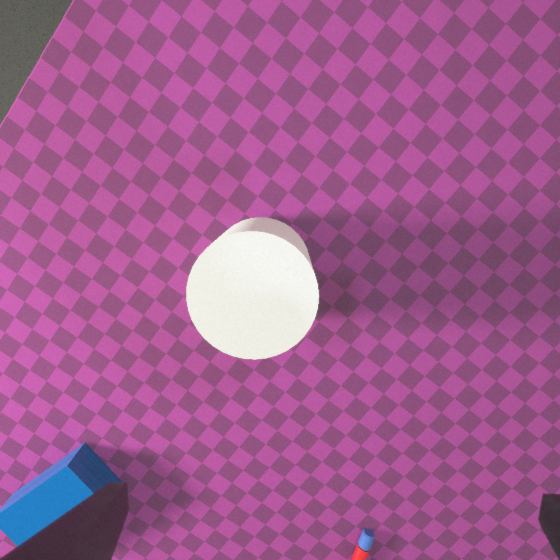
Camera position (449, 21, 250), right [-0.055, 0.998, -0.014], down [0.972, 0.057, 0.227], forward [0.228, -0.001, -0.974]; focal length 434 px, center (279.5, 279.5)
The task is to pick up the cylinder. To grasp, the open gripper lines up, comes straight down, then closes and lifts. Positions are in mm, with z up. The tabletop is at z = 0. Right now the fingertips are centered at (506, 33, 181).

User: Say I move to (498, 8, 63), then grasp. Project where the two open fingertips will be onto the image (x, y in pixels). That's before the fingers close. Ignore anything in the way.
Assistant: (166, 289) and (338, 293)

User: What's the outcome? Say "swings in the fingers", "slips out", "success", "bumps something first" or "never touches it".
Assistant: success

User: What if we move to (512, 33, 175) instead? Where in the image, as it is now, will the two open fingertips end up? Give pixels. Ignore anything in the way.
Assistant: (139, 497) and (517, 507)
